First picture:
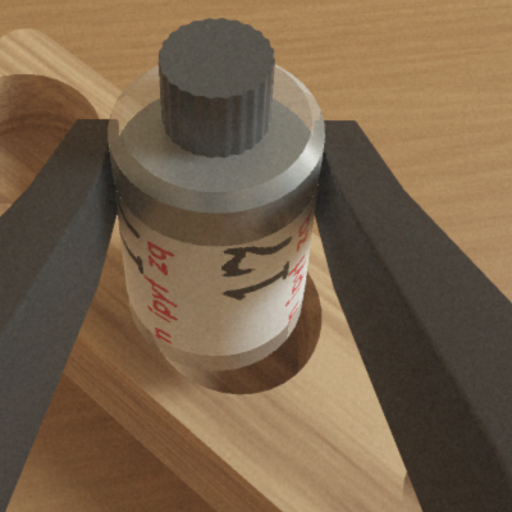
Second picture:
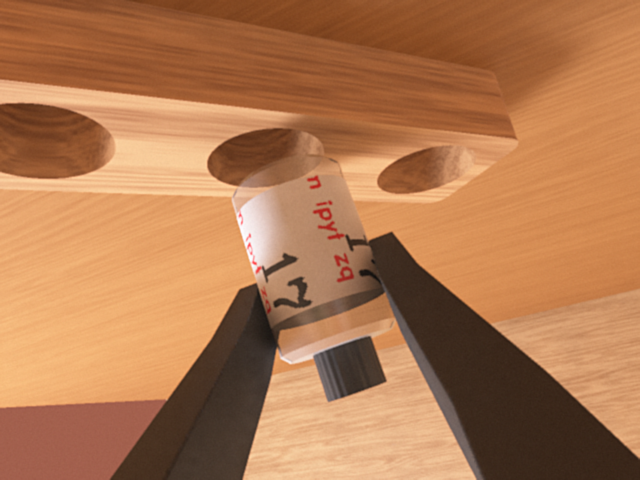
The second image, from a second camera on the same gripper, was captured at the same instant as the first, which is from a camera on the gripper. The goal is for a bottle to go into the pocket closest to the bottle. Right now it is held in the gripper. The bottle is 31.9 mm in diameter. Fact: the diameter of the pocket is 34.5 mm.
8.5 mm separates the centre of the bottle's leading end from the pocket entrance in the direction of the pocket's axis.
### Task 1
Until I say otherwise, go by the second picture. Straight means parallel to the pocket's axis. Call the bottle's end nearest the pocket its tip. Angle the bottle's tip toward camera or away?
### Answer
away
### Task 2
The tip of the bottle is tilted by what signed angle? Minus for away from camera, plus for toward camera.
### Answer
+4°
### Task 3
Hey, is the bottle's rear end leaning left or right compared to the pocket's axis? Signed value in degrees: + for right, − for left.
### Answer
9
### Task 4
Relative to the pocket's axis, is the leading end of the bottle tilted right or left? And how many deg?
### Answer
Left, 9 deg
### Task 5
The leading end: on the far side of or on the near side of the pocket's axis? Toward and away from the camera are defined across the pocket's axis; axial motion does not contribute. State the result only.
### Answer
Near side
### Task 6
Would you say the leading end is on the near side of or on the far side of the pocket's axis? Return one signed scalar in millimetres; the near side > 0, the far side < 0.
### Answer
3
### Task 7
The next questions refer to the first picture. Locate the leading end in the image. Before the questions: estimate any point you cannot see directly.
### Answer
(215, 295)
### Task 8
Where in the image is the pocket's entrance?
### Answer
(235, 306)
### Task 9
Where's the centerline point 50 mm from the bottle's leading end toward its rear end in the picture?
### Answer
(216, 110)
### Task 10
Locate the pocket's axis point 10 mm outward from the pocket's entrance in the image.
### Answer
(243, 283)
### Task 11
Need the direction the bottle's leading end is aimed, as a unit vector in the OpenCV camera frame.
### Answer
[0.00, 0.70, 0.71]
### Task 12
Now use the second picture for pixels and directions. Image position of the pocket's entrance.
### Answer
(266, 160)
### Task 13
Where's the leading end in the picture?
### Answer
(285, 179)
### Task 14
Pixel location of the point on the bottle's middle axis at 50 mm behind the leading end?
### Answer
(343, 350)
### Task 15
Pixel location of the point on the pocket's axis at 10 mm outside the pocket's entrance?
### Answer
(271, 191)
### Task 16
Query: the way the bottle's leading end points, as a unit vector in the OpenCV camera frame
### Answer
[-0.32, -0.91, 0.25]
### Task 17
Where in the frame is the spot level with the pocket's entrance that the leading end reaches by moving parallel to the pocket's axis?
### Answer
(280, 153)
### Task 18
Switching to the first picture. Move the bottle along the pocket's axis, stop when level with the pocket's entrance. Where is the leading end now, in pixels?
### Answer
(209, 314)
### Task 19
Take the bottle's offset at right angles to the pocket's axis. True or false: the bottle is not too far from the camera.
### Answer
True
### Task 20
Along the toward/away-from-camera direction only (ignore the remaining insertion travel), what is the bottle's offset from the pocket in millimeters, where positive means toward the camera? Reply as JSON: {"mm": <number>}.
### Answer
{"mm": 3}
